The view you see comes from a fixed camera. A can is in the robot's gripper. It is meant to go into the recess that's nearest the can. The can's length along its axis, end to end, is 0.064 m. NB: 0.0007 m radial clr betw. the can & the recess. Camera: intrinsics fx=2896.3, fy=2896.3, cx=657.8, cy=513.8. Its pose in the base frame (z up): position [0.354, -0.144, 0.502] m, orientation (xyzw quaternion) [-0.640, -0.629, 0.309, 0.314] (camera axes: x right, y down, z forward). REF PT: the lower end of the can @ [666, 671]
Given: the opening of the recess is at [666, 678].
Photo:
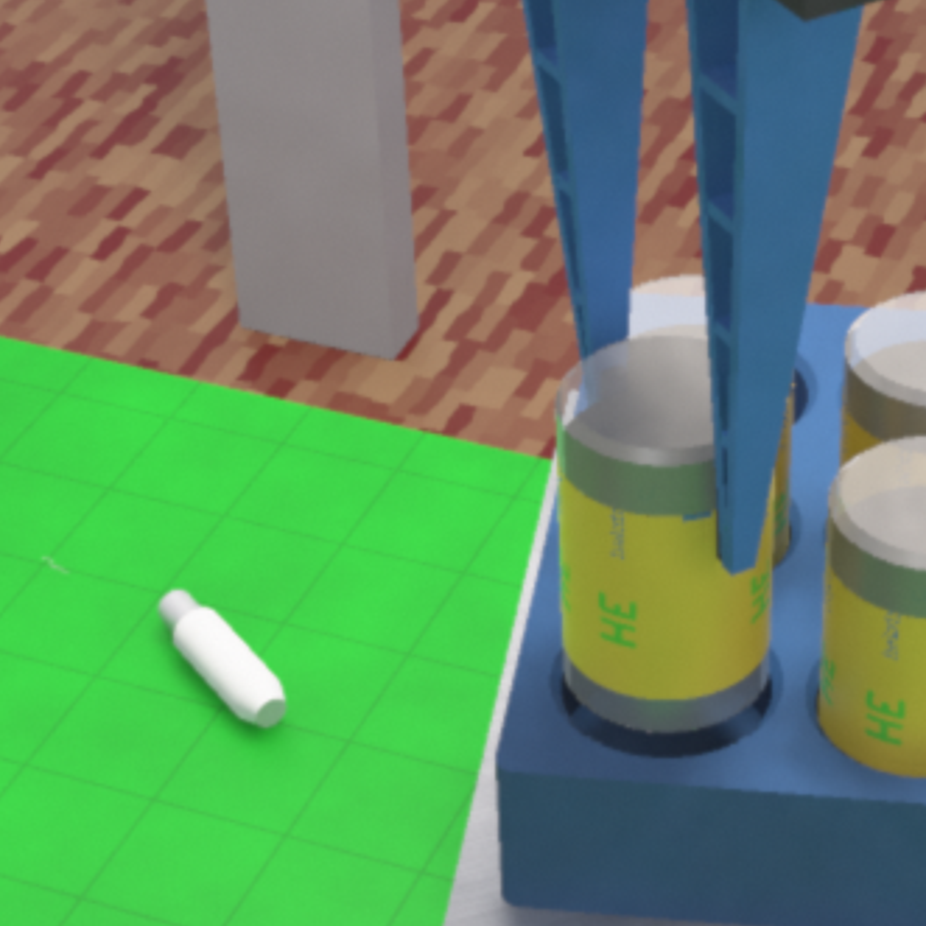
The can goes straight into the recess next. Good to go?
Yes. It's lined up and straight, so push it straight in.
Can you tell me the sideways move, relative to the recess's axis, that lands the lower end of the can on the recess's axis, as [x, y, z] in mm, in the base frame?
[0.0, 0.0, 0.0]
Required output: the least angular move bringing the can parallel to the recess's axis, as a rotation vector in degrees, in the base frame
[0, 0, 0]
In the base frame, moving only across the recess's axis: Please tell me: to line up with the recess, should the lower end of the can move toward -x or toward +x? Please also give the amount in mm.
0.0 mm
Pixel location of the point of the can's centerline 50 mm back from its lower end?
[666, 455]
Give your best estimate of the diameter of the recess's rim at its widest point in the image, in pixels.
212 px
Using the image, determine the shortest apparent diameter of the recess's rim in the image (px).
139 px
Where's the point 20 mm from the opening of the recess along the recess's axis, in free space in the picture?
[666, 596]
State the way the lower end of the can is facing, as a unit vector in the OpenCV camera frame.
[0.00, 0.79, 0.61]
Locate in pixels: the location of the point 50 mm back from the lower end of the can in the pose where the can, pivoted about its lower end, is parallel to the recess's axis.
[667, 456]
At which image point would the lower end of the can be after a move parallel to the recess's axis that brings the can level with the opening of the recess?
[666, 678]
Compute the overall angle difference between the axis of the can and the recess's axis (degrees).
0.4°
